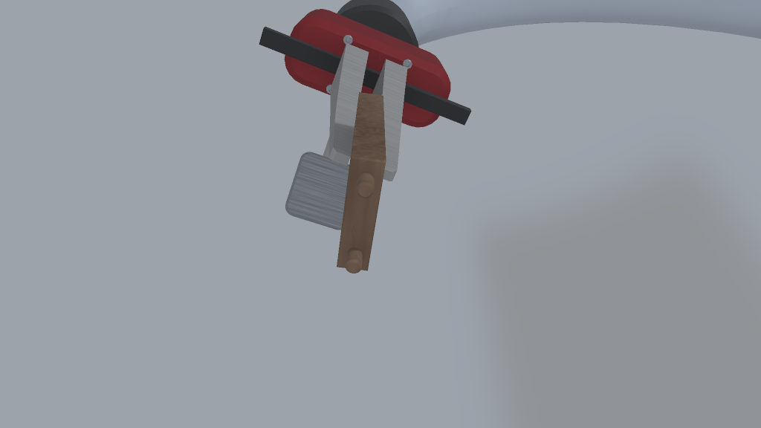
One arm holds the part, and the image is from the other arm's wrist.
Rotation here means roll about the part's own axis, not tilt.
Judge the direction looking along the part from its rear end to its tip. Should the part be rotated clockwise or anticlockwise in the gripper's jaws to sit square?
Anticlockwise

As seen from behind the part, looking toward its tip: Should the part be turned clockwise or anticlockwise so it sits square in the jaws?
Anticlockwise
